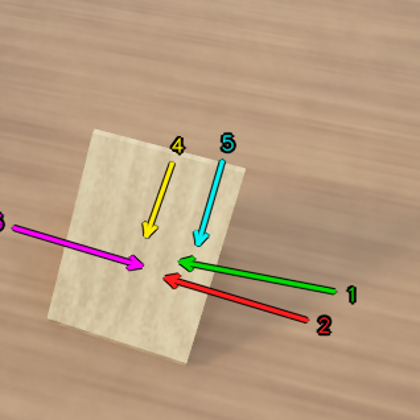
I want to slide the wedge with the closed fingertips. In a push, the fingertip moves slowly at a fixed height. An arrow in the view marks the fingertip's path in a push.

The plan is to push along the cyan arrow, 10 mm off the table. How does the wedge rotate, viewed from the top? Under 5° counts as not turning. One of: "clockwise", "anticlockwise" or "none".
clockwise

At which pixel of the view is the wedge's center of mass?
(146, 241)

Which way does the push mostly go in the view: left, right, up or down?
down

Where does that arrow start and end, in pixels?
From (222, 161) to (198, 243)
